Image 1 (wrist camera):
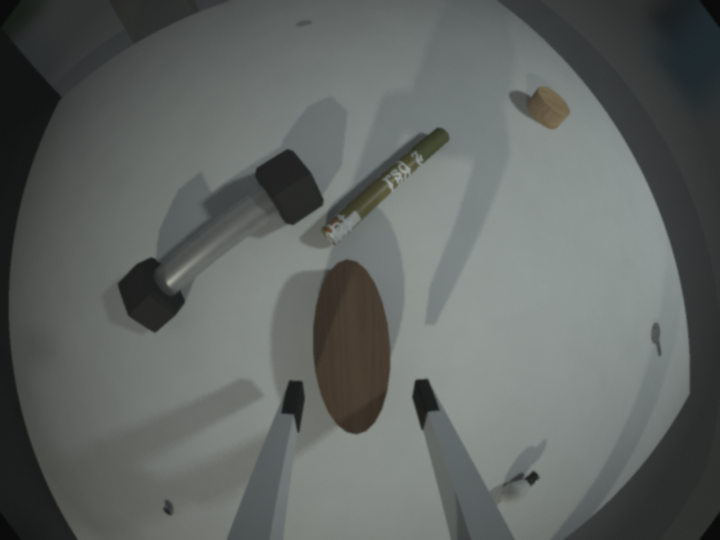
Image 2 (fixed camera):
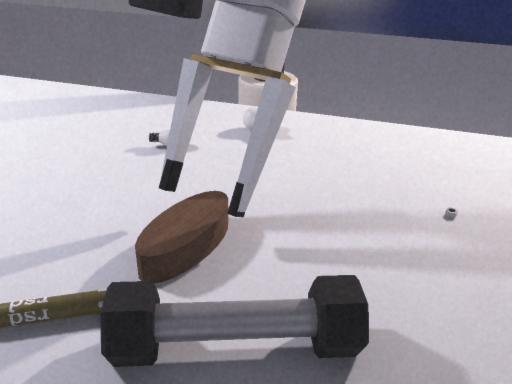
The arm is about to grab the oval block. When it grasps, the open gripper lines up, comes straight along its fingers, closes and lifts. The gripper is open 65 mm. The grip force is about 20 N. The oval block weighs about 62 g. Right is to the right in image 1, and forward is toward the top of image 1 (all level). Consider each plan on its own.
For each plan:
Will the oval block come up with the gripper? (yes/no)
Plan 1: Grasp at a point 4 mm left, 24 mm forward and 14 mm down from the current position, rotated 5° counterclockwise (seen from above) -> yes
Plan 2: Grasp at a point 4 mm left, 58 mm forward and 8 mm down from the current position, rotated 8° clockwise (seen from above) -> yes
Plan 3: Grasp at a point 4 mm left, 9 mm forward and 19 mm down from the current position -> yes
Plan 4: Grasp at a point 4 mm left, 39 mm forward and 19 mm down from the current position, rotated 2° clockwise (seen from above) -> yes
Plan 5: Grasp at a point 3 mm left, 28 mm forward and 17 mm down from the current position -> yes
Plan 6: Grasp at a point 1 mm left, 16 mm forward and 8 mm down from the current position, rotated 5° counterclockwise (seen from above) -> yes
